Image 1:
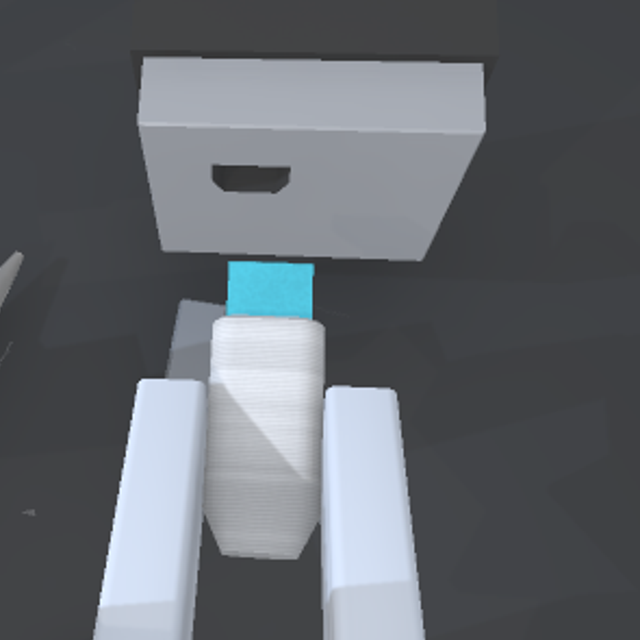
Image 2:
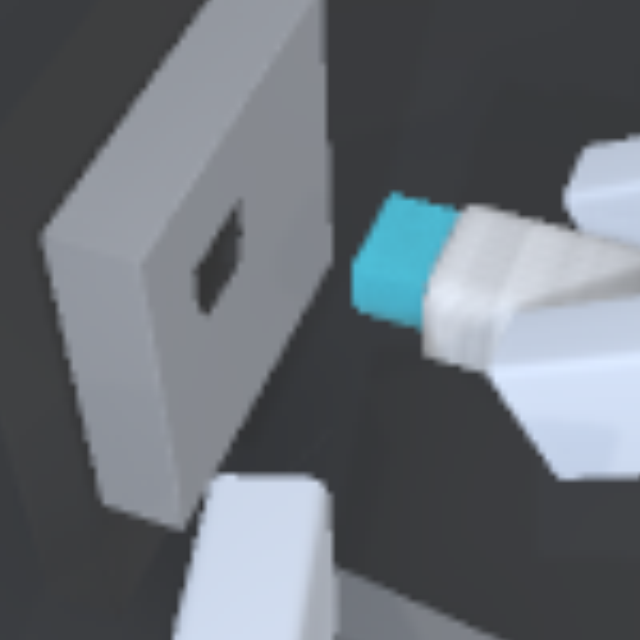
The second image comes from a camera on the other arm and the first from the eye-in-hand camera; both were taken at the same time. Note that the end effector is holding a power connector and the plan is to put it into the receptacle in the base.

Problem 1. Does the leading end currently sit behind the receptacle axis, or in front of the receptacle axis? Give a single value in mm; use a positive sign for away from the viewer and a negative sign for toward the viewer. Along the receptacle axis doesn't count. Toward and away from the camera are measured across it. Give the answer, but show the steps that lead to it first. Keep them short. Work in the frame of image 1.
Image 1: leading end at x=270, y=273, receptacle at x=250, y=179
Image 2: leading end at x=371, y=258, receptacle at x=219, y=263
Let g be the gap along the axis, d the offset away from image 1's camera, and s the offset to the right in image 1
s ≈ 4.0 mm
In image 1 it looks 14.9 mm out along the axis: 0.89 g + 0.45 d - 0.01 s = 14.9
In image 2 it looks -5.7 mm across the axis (down is positive): 0.63 d - 0.78 s = -5.7
Solving: g = 18.9 mm, d = -4.1 mm
=> -4.1
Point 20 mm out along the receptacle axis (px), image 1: x=245, y=288
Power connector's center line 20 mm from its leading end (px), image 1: x=265, y=393
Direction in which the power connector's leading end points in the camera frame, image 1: [0.08, -0.94, 0.33]
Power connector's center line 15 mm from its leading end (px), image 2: x=488, y=290
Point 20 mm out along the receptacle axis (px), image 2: x=369, y=306
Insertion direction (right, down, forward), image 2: [-0.93, -0.27, 0.26]
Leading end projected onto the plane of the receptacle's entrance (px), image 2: x=230, y=219
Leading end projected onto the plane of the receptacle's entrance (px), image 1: x=274, y=169
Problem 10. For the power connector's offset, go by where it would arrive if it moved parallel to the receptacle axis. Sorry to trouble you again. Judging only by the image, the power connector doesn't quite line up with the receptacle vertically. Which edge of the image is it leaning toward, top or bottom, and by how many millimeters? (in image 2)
Top, 5.7 mm
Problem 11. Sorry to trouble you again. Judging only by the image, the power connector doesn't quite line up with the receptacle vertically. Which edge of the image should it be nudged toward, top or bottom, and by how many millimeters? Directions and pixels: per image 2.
Bottom, 5.7 mm
